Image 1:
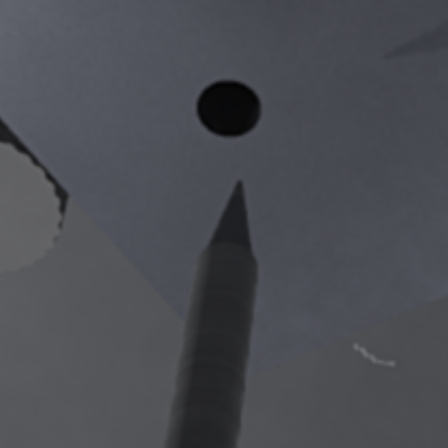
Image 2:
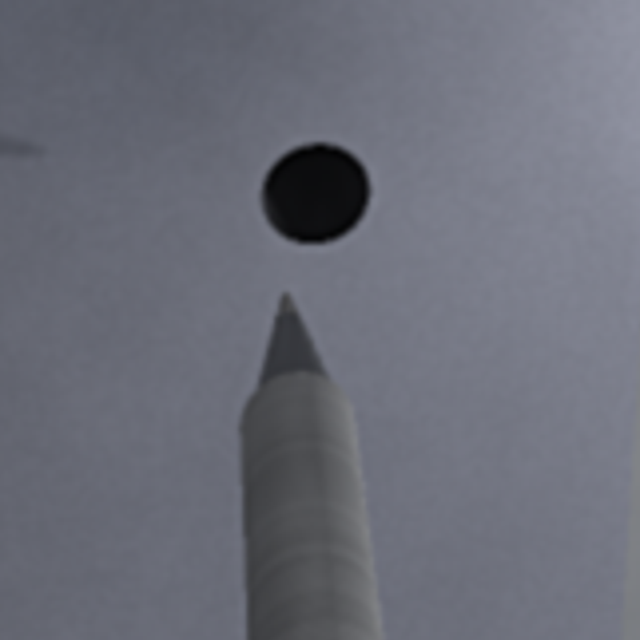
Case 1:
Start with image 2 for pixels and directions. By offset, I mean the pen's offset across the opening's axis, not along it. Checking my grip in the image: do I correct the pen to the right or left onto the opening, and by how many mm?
Right, 3 mm
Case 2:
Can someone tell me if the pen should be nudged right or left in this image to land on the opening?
It should be nudged right.
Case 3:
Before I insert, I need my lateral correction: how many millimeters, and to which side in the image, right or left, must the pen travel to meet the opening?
3 mm, right
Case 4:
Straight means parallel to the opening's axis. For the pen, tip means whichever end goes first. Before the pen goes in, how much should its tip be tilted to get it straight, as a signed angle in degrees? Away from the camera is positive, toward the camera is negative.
+2.5°
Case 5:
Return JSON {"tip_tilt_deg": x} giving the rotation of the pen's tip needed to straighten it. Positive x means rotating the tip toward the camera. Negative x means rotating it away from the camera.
{"tip_tilt_deg": -2.5}
